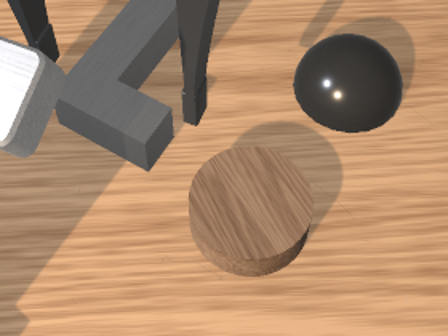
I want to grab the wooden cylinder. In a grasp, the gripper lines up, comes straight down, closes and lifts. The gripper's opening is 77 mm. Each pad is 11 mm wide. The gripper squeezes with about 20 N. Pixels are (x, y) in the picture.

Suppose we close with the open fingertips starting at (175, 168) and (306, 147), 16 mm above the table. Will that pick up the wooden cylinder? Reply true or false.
false
